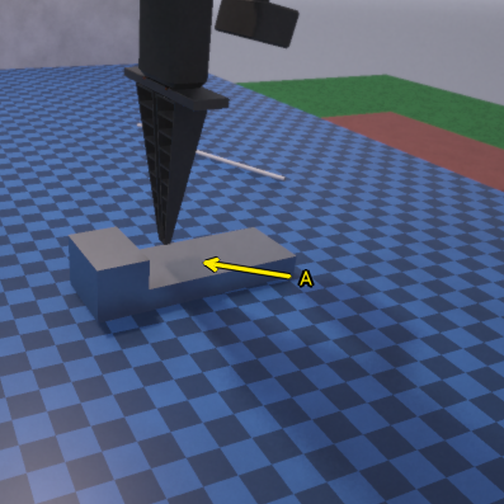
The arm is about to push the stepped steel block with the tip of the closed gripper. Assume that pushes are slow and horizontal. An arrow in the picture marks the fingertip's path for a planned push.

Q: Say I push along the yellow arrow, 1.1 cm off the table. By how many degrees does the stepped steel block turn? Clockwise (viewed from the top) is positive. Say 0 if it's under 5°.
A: -24

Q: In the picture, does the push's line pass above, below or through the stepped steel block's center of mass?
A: Above it

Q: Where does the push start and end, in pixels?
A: From [288, 276] to [206, 262]
